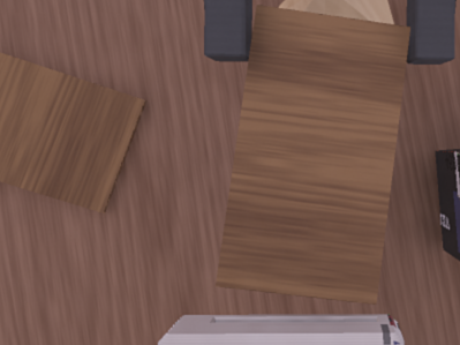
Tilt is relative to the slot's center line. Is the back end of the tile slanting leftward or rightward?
It slants rightward.

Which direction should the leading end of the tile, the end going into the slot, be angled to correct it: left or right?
right

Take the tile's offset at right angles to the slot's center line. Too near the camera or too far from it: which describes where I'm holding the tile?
Too near the camera.

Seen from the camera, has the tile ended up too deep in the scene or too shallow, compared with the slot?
Too shallow

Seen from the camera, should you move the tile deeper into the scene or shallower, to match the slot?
Deeper
